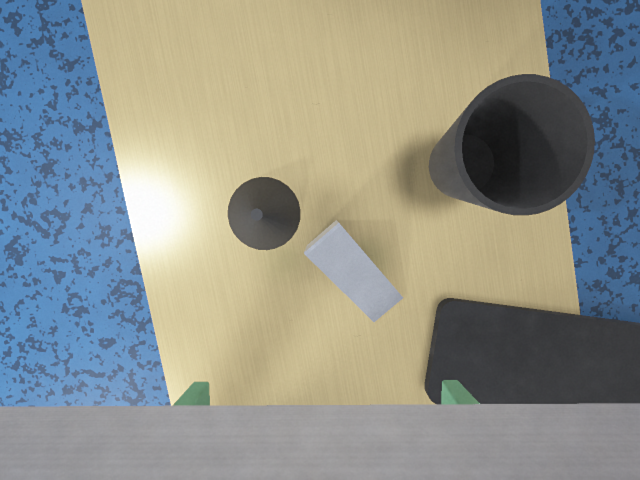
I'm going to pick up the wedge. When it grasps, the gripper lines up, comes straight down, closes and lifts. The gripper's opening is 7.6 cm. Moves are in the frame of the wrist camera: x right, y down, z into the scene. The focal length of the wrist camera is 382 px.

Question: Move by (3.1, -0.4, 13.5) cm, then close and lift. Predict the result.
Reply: It slips out of the fingers as they lift.

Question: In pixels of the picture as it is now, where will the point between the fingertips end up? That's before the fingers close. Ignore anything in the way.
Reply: (368, 311)

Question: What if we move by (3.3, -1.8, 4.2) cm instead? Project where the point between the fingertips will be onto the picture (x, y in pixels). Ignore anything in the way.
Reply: (399, 319)

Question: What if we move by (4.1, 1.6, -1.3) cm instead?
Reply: (466, 471)

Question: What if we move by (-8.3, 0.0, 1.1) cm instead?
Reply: (93, 386)

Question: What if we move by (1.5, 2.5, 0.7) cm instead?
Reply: (367, 464)

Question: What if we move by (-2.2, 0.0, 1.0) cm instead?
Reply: (262, 387)

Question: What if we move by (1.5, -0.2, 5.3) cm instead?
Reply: (355, 347)

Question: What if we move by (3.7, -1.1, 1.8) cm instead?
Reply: (423, 350)

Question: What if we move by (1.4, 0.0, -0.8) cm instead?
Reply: (370, 410)
